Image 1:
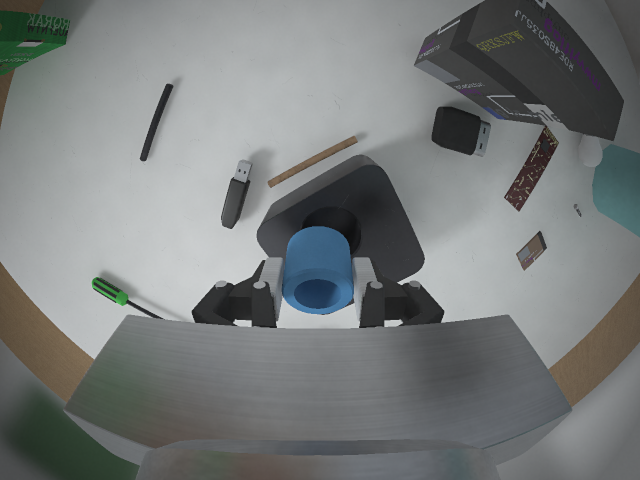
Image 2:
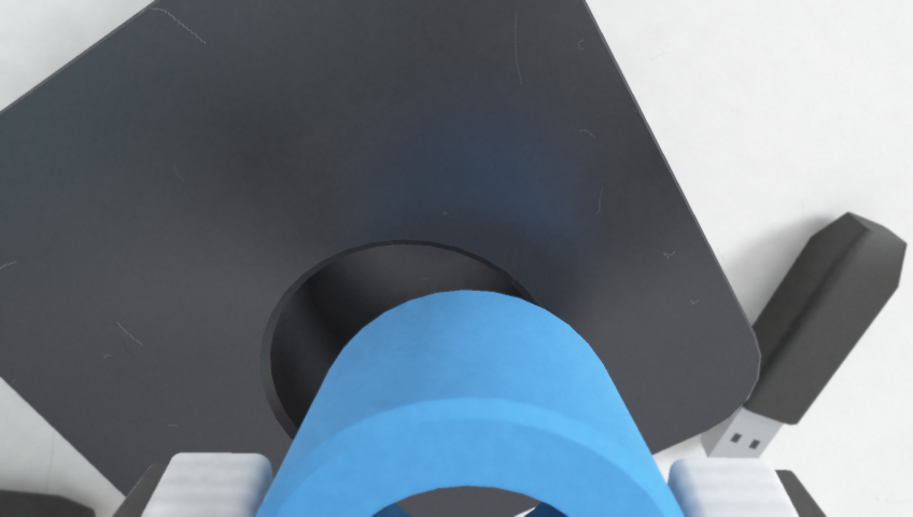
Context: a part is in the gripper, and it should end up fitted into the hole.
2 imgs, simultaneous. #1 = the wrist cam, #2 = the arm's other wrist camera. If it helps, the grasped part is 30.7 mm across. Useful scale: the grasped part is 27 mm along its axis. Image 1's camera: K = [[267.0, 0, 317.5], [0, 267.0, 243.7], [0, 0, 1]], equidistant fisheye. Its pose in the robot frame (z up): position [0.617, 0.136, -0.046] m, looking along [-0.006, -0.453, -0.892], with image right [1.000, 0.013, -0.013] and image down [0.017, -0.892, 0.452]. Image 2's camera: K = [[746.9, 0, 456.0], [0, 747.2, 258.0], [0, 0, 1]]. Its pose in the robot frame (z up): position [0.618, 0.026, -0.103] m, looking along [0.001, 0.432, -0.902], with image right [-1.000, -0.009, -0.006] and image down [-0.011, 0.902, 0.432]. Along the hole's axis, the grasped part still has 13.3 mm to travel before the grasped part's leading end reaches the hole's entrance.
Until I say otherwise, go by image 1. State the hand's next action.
Tilt the part's rear end 14 deg closer to the camera, pivoting on its leading end. Move the part 7 mm right and 1 mm closer to the camera. Then guide it straight in.
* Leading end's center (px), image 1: (318, 251)
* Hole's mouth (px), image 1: (331, 237)
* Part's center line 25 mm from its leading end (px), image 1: (317, 290)
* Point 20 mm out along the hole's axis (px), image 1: (332, 255)
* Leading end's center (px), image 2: (467, 440)
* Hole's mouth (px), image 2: (409, 375)
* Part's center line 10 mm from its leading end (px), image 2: (468, 491)
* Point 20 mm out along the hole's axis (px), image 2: (396, 500)
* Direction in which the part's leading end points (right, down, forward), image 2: [0.01, -0.20, 0.98]
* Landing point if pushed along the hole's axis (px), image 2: (466, 365)
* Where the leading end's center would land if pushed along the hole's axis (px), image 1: (318, 239)
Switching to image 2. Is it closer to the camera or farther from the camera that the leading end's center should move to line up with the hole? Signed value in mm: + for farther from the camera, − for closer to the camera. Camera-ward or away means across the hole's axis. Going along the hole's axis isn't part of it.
2
